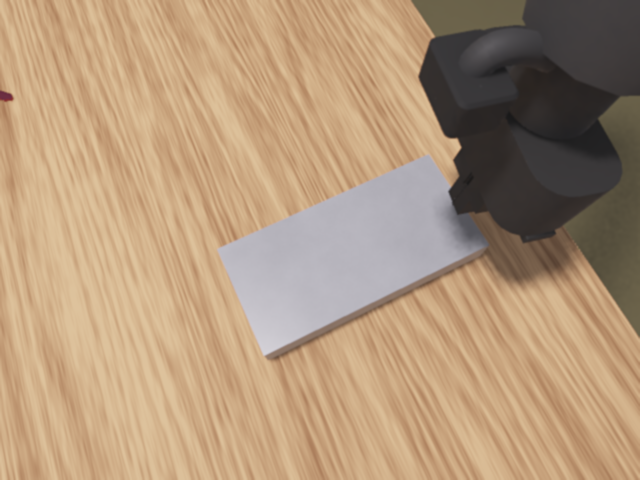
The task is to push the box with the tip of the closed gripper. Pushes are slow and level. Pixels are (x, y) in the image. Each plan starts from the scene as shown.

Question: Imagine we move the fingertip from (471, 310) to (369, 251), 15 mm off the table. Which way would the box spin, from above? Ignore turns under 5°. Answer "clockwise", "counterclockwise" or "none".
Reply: counterclockwise

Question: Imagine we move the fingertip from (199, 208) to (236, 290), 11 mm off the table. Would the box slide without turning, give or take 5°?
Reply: No

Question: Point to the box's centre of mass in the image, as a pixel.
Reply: (352, 252)
